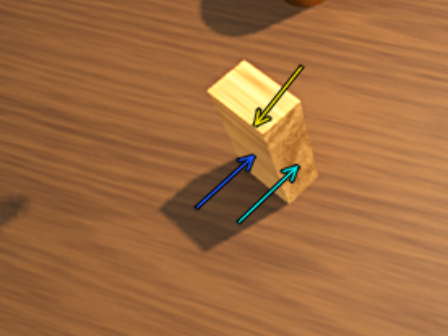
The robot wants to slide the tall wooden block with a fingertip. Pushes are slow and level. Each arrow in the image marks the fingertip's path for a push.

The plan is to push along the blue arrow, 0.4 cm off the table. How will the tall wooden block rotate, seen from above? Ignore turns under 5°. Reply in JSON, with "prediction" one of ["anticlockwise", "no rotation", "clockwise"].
{"prediction": "clockwise"}
